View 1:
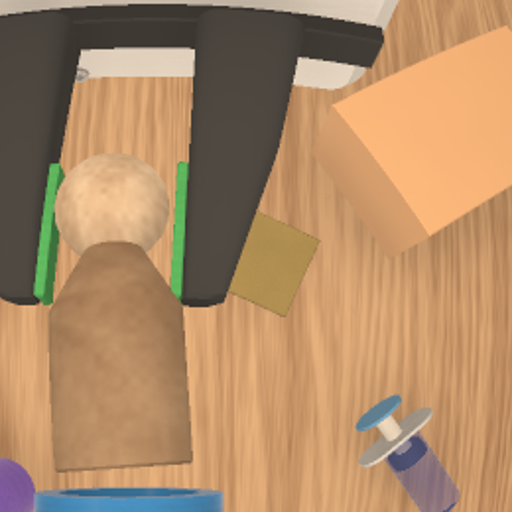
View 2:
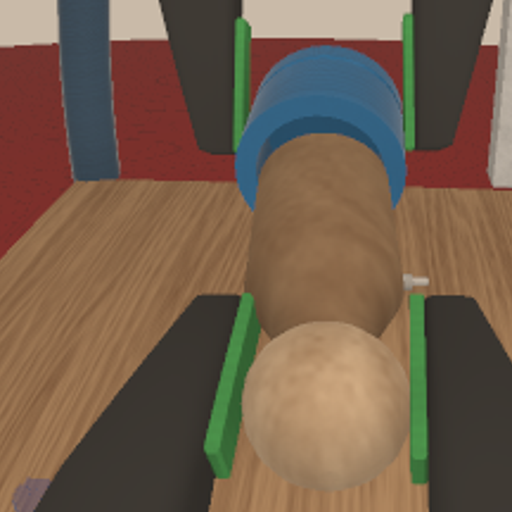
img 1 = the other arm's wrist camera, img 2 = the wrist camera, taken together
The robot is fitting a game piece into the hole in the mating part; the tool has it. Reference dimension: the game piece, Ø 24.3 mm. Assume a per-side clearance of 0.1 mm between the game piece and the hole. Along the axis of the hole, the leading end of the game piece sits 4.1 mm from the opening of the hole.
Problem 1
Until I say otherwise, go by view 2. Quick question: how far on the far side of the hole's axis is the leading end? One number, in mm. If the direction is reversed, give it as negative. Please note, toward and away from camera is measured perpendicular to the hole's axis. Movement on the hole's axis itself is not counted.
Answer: 0.6

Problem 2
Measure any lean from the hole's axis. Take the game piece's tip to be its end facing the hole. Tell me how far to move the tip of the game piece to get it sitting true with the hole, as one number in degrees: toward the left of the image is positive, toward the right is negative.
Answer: -4°

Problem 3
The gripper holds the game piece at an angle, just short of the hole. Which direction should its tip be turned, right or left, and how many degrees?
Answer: Right, 4 degrees

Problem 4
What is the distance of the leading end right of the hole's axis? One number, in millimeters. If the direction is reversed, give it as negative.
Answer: 1.0

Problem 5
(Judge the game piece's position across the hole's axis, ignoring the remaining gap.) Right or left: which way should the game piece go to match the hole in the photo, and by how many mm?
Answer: Left, 1.0 mm

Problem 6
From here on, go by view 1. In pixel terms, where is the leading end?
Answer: [123, 468]

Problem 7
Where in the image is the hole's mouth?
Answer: [128, 492]

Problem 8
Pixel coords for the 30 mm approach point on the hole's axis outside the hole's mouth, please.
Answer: [129, 321]

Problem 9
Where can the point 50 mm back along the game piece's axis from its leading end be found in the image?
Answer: [111, 204]

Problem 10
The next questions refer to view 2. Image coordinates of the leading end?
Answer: [323, 189]

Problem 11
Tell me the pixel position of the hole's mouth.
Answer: [319, 173]

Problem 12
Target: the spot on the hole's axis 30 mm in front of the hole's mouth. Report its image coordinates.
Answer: [306, 280]

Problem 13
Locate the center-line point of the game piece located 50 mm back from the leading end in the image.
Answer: [327, 411]

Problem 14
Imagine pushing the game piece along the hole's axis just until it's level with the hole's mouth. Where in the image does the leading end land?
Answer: [324, 177]

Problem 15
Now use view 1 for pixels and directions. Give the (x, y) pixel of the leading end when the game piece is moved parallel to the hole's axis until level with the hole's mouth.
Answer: [124, 491]
